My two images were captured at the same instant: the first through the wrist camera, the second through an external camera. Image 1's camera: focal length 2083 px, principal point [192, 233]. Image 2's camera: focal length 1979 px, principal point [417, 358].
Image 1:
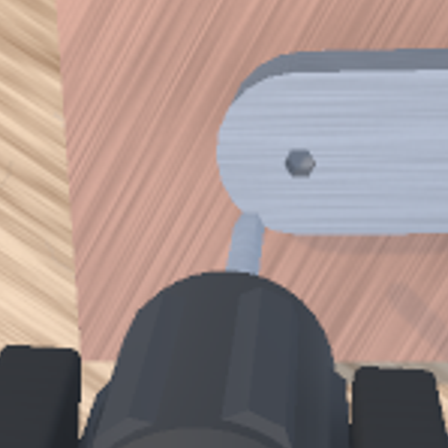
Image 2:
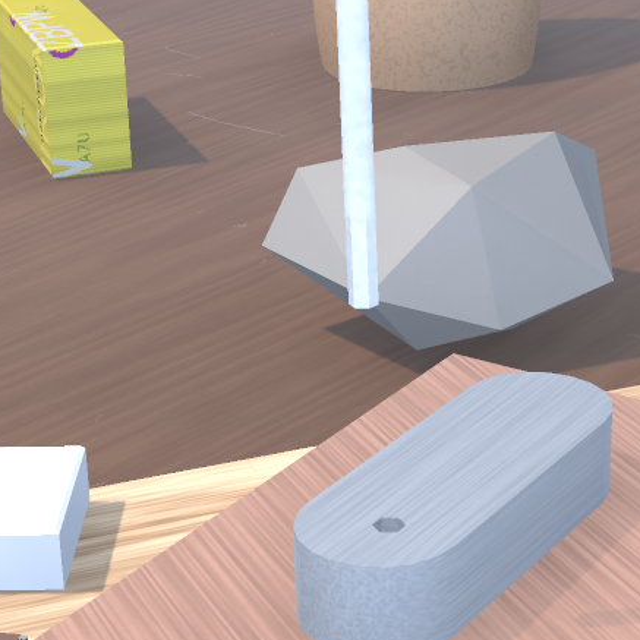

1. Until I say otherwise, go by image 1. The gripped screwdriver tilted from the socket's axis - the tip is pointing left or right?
Left
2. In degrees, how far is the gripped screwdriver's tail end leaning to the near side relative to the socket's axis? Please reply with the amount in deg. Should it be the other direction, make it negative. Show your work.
If it were straight, the gripped screwdriver would be seen about 18° from end-on
It's seen about 13° from end-on
Its tail end leans 18 - 13 = 5° to the near side, so its tip points to the far side
Final answer: 5
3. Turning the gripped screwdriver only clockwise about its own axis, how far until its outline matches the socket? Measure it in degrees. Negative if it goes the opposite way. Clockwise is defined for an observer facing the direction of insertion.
-5
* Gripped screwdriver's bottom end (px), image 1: [249, 225]
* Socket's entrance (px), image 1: [299, 163]
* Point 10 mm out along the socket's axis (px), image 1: [292, 186]
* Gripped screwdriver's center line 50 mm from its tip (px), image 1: [228, 359]
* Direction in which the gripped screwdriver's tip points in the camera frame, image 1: [0.06, -0.22, 0.97]
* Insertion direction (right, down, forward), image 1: [0.13, -0.30, 0.95]
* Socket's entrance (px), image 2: [389, 524]
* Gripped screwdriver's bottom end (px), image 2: [363, 305]
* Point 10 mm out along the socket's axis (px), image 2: [388, 446]
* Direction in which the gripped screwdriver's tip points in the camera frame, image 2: [0.03, 0.95, 0.31]
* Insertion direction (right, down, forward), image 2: [0.01, 0.91, 0.41]
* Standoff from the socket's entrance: 27.8 mm
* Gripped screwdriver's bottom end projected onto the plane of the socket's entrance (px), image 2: [368, 533]
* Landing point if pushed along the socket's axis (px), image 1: [274, 156]
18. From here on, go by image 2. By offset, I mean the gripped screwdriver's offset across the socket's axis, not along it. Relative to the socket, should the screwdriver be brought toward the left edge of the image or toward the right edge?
It should be brought toward the right edge.
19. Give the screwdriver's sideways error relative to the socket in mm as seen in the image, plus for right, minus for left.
-2.4 mm
